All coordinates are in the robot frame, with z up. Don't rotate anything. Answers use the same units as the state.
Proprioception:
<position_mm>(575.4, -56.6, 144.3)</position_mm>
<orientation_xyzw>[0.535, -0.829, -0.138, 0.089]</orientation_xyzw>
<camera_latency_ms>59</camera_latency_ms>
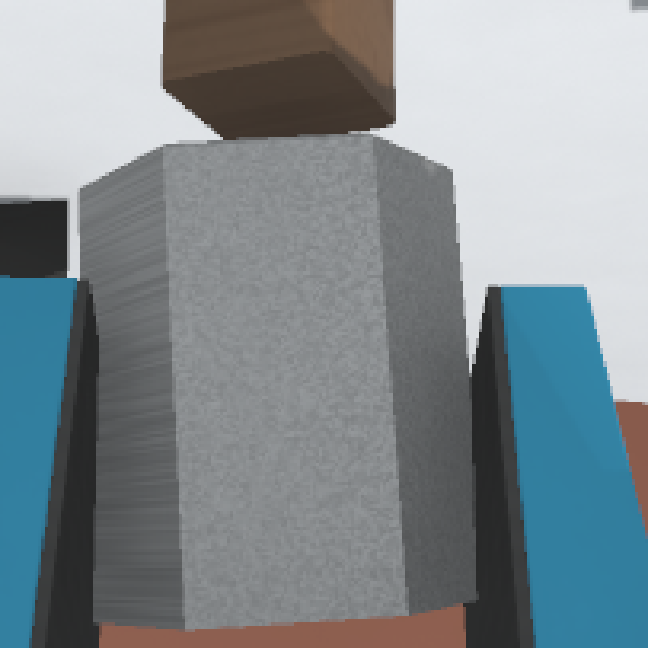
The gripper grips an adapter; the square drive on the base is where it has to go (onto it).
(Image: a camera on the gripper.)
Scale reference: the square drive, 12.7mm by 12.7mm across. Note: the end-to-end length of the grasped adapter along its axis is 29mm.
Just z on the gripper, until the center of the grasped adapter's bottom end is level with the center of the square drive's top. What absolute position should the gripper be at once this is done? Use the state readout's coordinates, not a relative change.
(575.4, -56.6, 139.3)
